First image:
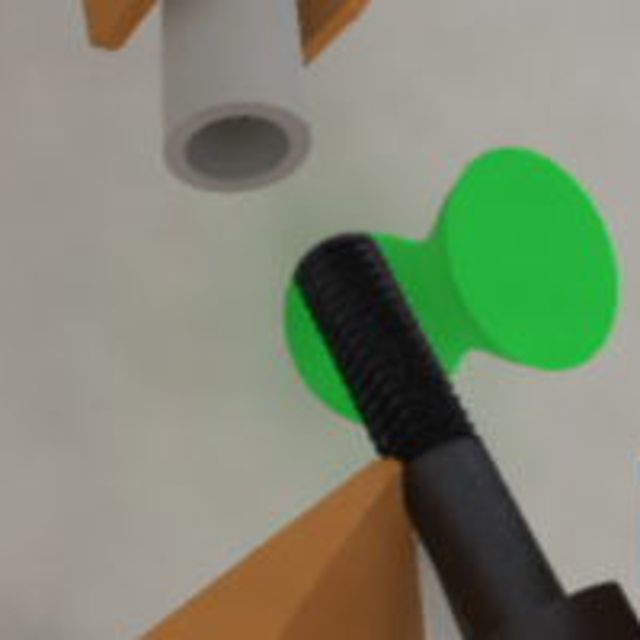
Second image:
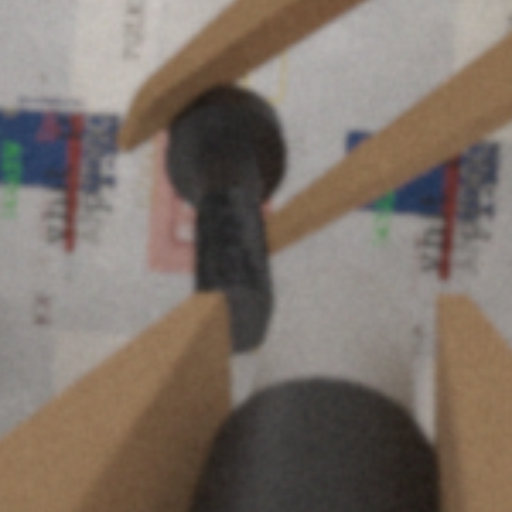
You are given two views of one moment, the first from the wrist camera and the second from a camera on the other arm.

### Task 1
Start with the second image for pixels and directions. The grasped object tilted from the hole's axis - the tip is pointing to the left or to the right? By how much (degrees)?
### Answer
12° right
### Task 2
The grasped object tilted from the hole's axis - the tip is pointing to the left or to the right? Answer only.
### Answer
Right
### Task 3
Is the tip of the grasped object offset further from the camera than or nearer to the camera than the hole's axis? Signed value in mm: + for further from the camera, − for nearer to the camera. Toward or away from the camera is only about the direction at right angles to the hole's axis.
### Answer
4.8
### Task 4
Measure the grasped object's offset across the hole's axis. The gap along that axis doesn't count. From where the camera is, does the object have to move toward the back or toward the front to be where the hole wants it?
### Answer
front
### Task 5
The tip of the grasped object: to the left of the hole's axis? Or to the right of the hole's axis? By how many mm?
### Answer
9.5 mm left
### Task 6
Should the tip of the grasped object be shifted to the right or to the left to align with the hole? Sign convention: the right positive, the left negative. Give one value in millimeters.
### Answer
9.5
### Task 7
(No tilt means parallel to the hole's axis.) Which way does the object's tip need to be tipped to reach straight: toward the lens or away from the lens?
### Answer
Toward the lens, by 10°.
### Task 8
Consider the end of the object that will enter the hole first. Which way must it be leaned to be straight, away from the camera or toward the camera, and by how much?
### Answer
Toward the camera, 10°
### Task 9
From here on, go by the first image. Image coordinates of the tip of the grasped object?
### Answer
x=334, y=260
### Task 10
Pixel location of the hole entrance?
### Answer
x=237, y=149
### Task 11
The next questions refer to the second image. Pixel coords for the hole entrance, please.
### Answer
x=342, y=331
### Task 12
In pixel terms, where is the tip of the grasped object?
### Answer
x=235, y=323
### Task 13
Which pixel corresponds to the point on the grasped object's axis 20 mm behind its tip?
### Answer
x=229, y=221
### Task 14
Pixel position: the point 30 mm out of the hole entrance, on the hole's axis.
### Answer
x=355, y=231
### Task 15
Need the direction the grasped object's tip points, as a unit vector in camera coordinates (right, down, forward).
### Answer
[0.16, 0.52, -0.84]
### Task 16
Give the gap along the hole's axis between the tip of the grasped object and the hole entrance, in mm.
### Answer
7.0
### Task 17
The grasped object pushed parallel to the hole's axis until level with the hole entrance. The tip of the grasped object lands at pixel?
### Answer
x=223, y=352
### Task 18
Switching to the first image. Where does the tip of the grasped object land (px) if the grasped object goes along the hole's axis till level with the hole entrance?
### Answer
x=325, y=193
